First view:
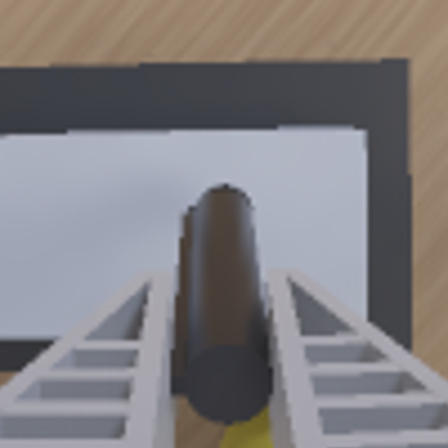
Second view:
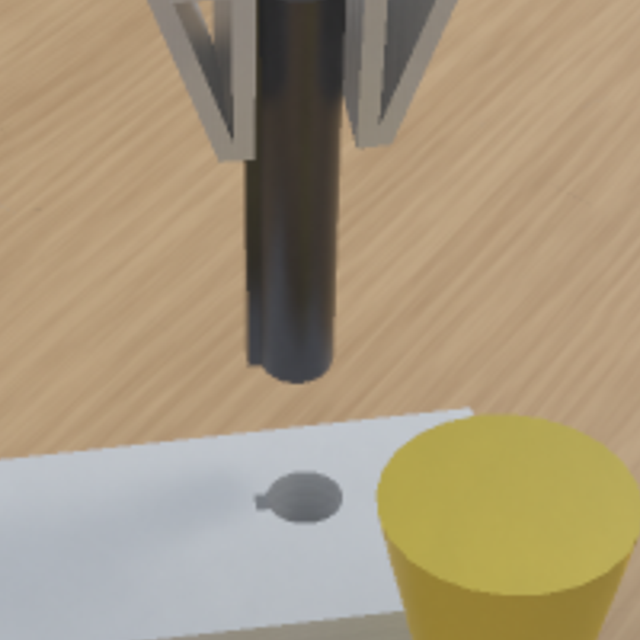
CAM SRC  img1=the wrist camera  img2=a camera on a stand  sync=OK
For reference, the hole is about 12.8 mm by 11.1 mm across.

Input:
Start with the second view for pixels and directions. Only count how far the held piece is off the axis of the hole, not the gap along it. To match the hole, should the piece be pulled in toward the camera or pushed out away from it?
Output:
Pulled in
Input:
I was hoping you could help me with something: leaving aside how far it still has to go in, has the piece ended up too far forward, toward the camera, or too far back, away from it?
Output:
back
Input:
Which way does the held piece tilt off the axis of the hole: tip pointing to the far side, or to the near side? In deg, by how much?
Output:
far side, 11°
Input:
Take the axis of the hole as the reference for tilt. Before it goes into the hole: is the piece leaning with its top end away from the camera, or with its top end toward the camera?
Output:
toward
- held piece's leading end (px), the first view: (222, 218)
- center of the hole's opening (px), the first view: (224, 212)
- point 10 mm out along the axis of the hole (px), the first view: (224, 217)
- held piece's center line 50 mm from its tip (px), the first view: (226, 326)
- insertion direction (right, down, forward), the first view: [-0.04, -0.03, 1.00]
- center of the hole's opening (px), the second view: (304, 497)
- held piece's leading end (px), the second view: (296, 354)
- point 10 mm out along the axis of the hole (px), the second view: (303, 445)
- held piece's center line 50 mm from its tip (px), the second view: (299, 89)
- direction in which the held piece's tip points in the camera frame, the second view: [0.04, 0.69, 0.72]
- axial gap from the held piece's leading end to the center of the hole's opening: 25.7 mm
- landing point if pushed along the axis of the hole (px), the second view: (299, 491)
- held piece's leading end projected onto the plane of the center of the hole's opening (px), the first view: (221, 206)
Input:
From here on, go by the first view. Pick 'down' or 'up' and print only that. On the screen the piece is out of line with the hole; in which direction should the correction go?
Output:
down
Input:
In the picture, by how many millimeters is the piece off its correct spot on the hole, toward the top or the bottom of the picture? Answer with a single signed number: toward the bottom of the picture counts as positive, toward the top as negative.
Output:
-1.3 mm
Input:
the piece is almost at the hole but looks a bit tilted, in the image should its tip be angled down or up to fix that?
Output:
its tip should be angled down.
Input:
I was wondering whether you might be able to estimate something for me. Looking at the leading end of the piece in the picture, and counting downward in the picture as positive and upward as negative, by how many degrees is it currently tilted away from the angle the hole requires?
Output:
-11°
